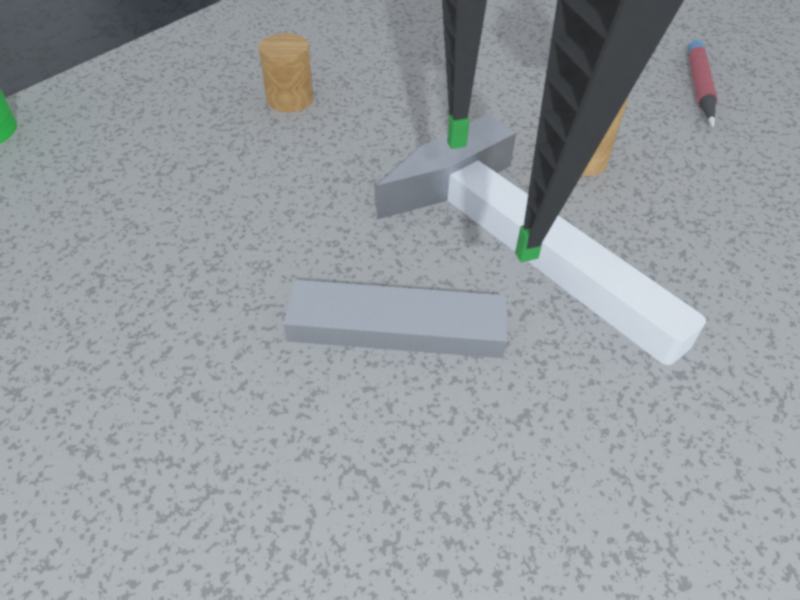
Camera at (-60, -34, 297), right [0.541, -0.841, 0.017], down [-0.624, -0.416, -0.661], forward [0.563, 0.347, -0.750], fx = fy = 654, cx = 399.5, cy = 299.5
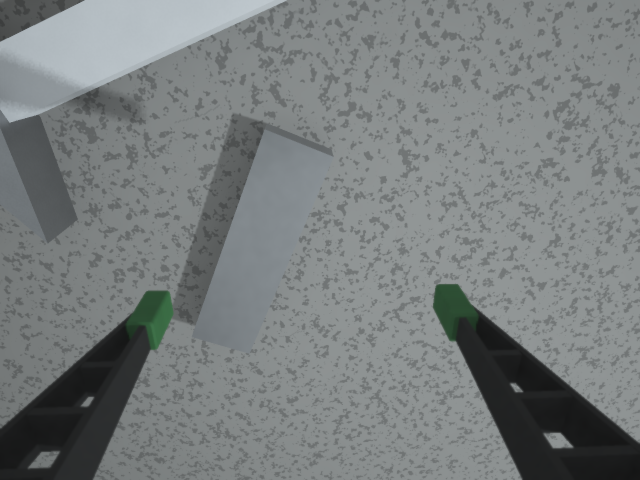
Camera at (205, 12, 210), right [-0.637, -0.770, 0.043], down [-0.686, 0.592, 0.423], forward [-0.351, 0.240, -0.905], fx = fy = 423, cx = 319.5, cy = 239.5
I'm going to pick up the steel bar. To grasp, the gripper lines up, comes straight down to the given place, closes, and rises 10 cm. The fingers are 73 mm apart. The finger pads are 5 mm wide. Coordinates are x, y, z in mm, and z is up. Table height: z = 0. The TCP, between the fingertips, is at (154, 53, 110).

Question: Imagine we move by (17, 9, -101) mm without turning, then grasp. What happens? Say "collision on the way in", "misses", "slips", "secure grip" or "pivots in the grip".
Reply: pivots in the grip

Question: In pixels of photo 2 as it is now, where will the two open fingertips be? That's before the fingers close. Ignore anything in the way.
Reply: (190, 174) and (341, 172)

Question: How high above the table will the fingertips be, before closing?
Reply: 8 mm

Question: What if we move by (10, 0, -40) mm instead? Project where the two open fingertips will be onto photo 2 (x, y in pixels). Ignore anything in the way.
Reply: (182, 222) and (387, 218)

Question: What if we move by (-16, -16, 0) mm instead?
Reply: (255, 306) and (511, 300)

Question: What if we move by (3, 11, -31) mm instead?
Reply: (169, 264) and (379, 260)

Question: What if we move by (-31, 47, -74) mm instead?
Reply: (197, 311) and (346, 307)

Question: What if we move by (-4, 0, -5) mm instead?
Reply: (188, 302) and (436, 296)

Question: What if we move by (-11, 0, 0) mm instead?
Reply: (201, 327) and (454, 320)

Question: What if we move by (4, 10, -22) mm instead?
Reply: (160, 273) and (382, 268)

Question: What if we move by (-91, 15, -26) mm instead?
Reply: (331, 426) and (503, 419)
